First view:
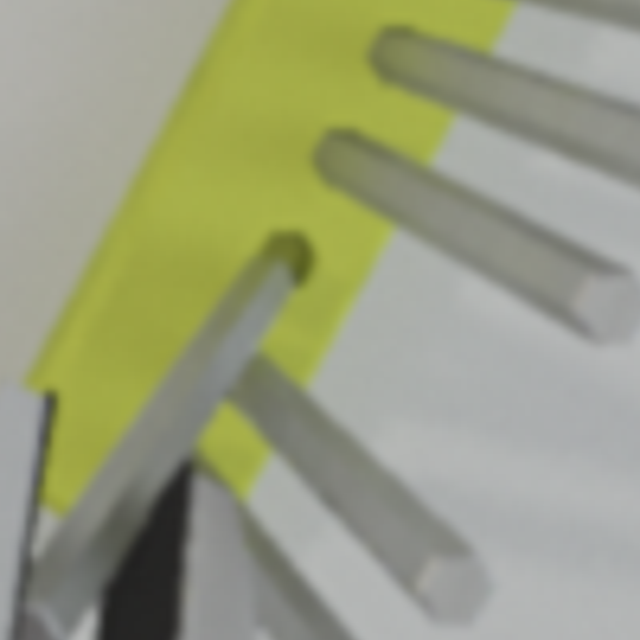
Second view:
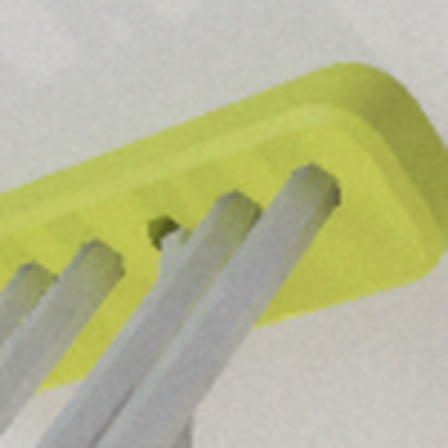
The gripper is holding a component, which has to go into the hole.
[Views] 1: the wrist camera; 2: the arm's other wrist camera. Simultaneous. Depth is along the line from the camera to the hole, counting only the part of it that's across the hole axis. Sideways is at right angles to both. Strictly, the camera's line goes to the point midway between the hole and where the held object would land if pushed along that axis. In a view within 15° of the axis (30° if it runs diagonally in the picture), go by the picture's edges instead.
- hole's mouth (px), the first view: (286, 260)
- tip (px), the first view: (266, 282)
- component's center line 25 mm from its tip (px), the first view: (207, 369)
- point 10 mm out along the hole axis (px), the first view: (311, 279)
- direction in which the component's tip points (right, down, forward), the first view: [0.24, -0.29, 0.93]
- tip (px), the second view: (187, 244)
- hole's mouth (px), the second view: (169, 237)
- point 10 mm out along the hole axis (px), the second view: (123, 300)
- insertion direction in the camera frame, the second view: [0.46, -0.70, 0.55]
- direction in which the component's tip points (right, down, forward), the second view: [0.09, -0.81, 0.58]
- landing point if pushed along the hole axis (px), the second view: (191, 238)
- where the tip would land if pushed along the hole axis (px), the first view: (264, 280)
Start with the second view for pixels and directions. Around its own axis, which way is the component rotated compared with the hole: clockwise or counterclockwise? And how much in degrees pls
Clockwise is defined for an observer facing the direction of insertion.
1 deg counterclockwise
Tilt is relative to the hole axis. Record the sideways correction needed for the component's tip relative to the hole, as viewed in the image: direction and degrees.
Right, 21°
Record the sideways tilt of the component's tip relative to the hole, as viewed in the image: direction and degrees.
Left, 21°
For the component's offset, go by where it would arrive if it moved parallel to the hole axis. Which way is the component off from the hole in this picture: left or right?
right
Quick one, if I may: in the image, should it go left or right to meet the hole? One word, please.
left
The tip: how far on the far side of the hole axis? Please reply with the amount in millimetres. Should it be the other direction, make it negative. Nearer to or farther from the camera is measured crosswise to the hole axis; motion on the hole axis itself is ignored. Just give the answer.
-2
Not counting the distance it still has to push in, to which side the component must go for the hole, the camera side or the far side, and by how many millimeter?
To the far side, 2 mm.
